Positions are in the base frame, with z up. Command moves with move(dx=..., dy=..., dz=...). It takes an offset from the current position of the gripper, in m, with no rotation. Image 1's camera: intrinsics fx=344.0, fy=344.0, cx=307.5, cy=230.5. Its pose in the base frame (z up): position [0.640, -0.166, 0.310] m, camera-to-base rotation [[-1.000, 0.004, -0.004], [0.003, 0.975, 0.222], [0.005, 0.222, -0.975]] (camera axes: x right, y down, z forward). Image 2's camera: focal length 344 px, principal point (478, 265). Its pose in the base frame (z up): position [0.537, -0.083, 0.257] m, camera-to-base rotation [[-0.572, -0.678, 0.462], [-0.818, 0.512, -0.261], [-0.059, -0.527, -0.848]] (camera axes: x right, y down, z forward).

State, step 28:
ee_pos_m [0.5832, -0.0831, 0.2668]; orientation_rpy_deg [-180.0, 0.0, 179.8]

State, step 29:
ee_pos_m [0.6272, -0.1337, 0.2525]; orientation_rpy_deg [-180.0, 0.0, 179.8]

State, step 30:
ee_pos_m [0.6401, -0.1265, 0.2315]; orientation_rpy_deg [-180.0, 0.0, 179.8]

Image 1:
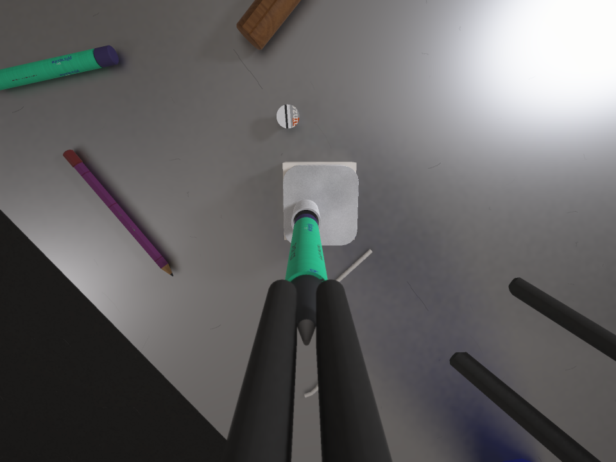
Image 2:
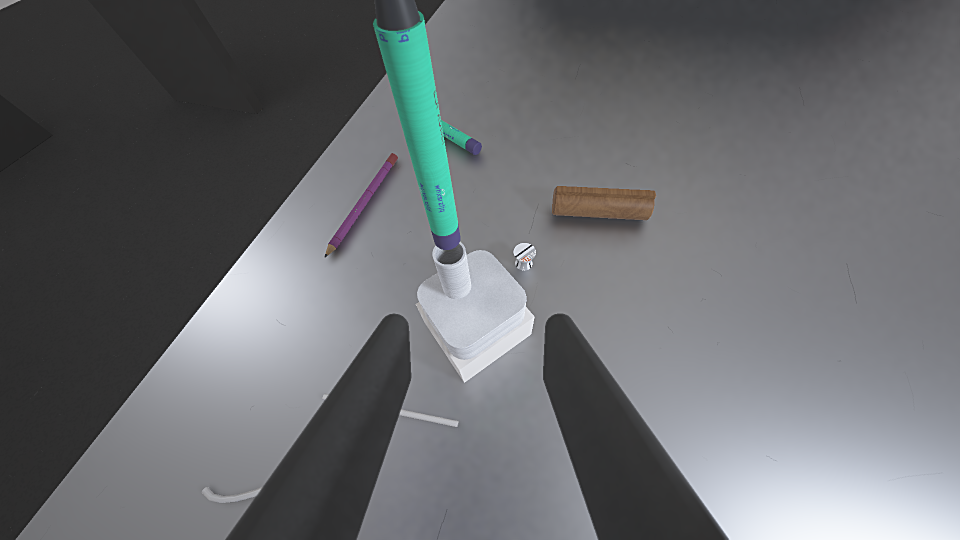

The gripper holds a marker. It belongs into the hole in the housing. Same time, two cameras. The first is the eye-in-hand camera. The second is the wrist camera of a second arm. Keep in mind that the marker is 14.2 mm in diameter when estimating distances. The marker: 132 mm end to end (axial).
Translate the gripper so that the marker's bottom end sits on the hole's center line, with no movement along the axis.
move(dx=0.0000, dy=0.0008, dz=0.0000)
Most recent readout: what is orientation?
[-180.0, 0.0, 179.8]
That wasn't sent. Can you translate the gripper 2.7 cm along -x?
move(dx=-0.0270, dy=0.0000, dz=0.0000)
